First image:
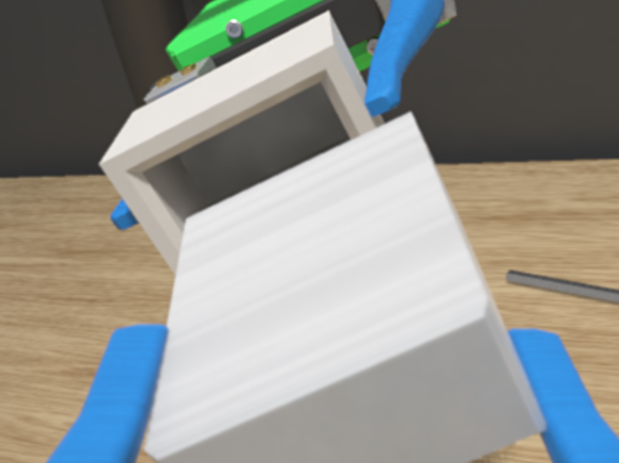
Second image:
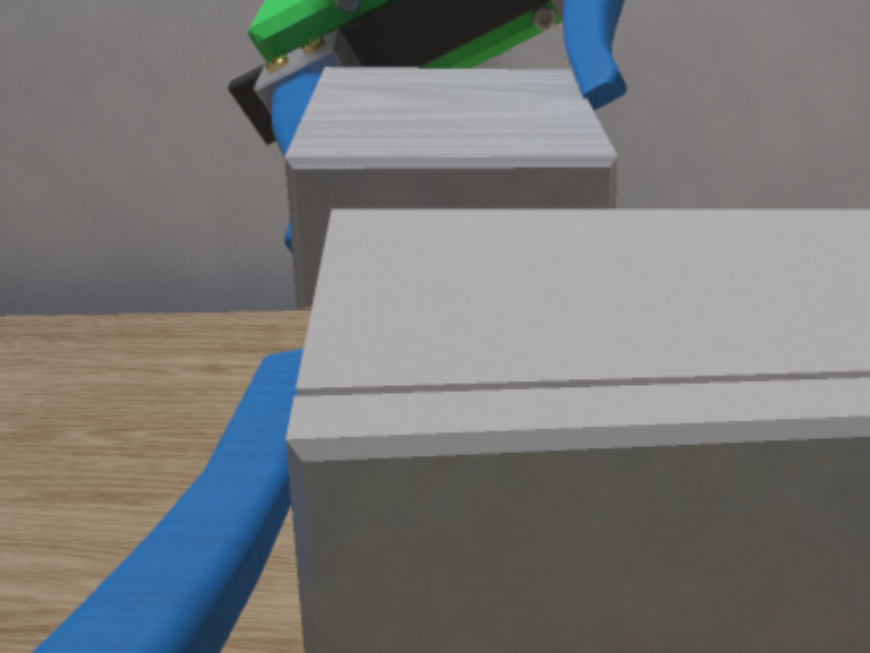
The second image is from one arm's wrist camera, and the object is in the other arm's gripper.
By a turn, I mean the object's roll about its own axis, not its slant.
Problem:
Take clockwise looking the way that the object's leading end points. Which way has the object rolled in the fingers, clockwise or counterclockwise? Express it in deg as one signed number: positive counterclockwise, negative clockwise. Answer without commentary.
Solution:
28
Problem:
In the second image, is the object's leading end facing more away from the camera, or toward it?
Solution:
toward
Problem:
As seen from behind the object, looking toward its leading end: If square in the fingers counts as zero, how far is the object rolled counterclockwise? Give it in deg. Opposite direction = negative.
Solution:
28
